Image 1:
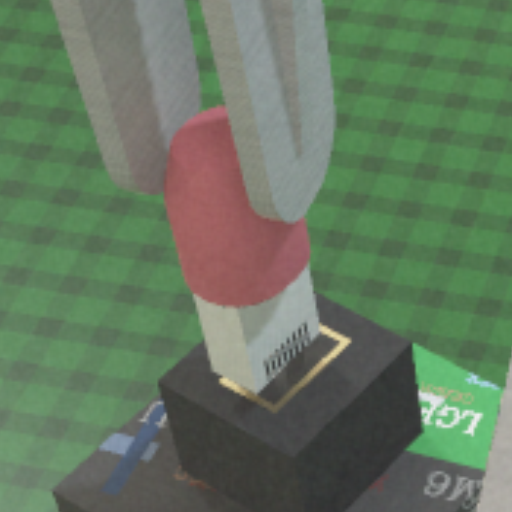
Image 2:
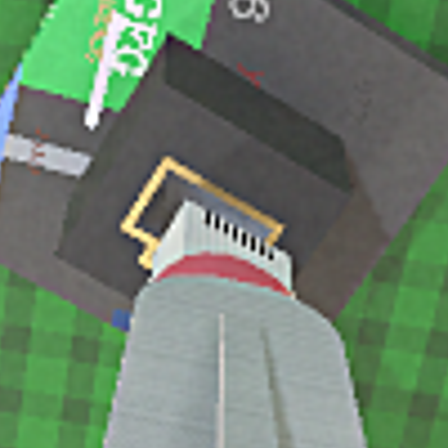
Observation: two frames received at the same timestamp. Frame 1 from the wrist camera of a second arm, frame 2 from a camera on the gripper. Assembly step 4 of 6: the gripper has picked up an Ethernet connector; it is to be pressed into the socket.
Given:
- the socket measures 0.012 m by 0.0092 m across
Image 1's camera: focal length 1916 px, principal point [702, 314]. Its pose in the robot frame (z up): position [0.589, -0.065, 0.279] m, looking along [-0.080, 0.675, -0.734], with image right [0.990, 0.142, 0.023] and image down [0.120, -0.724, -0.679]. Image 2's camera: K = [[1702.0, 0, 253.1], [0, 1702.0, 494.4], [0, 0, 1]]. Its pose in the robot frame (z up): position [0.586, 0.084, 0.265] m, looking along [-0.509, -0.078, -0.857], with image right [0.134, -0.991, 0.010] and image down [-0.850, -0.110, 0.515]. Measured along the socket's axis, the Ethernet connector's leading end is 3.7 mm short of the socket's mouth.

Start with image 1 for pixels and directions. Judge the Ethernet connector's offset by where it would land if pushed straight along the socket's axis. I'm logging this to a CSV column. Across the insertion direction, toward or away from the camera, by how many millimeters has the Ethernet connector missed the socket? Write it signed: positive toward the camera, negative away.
1.4
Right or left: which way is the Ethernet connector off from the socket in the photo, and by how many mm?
Left, 1.8 mm
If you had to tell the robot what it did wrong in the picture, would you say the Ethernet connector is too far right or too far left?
I'd say it's too far left.
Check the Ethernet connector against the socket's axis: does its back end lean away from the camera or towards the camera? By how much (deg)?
0 deg
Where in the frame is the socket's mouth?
[285, 361]
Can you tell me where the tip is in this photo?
[267, 352]
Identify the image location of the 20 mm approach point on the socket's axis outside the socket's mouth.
[261, 244]
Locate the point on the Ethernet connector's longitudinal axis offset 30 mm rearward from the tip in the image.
[226, 166]
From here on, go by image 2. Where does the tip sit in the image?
[221, 254]
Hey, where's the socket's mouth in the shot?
[202, 227]
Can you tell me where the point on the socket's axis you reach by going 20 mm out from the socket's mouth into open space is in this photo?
[199, 312]
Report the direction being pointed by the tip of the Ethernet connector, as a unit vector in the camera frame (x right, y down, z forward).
[-0.01, -0.52, 0.86]
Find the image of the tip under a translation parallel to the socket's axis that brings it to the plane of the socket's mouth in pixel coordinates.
[221, 239]
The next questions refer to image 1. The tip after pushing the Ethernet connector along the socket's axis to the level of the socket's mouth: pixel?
[272, 372]
